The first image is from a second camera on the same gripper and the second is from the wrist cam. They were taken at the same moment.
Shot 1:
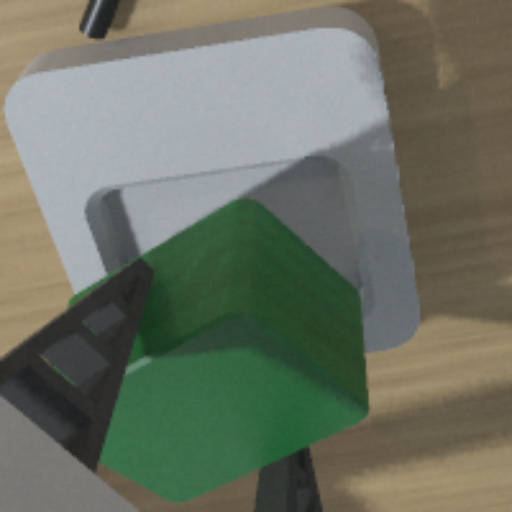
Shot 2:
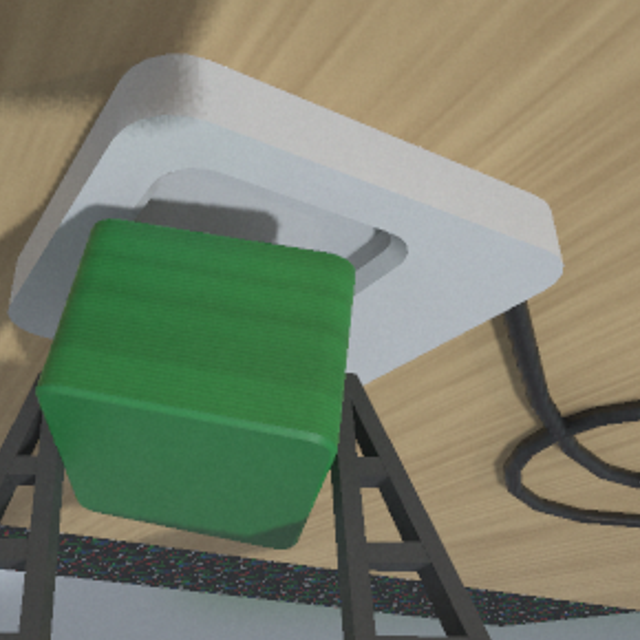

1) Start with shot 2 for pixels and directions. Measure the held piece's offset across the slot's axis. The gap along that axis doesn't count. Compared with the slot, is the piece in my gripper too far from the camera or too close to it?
It's too close to the camera.
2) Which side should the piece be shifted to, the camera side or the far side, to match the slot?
The far side, 3.1 mm.
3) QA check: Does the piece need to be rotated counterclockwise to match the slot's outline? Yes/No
No
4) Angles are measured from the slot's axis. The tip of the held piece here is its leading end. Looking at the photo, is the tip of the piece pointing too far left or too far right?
It's pointing too far right.
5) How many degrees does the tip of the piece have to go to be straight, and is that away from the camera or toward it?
4°, toward the camera
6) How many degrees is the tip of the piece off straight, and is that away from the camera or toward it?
4°, away from the camera
